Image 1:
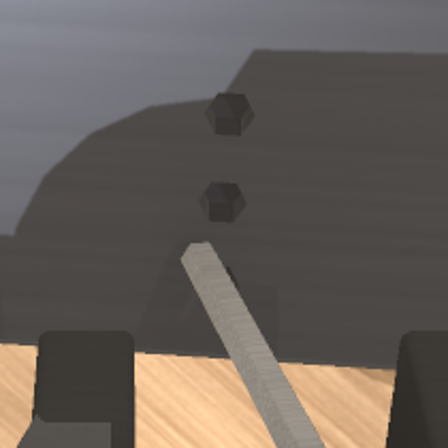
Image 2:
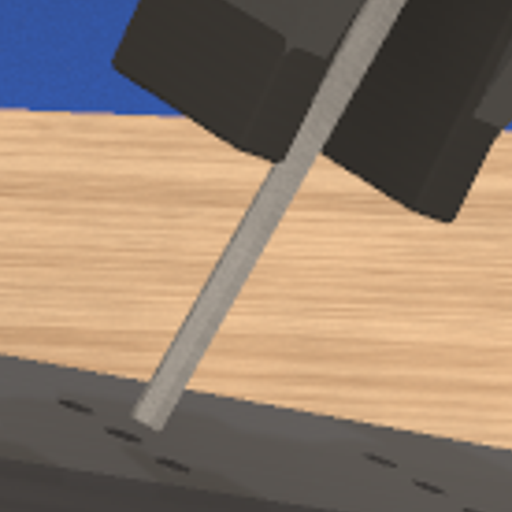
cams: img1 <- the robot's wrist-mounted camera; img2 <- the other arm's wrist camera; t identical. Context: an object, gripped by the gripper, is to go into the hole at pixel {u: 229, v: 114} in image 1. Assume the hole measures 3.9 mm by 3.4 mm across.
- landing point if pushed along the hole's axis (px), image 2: (136, 448)
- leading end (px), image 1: (198, 257)
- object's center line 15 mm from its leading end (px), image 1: (249, 351)
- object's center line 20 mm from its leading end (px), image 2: (261, 218)
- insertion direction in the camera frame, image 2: [-0.32, 0.91, 0.28]
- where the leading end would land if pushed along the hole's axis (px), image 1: (199, 244)

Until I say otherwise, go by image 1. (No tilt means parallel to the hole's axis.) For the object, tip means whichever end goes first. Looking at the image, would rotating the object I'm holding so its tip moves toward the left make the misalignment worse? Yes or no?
Yes

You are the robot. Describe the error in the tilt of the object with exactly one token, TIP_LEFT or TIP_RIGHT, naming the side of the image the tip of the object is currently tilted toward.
TIP_LEFT
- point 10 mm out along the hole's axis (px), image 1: (228, 166)

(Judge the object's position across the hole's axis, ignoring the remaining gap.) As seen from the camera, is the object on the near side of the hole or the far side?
far
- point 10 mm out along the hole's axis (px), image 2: (112, 299)
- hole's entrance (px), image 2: (76, 406)

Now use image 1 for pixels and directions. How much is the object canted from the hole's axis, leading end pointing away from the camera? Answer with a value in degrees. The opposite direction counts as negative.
0
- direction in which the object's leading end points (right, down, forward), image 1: [-0.20, -0.51, 0.83]
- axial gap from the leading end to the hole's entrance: 2 mm
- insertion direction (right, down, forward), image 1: [0.06, -0.52, 0.85]
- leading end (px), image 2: (144, 424)
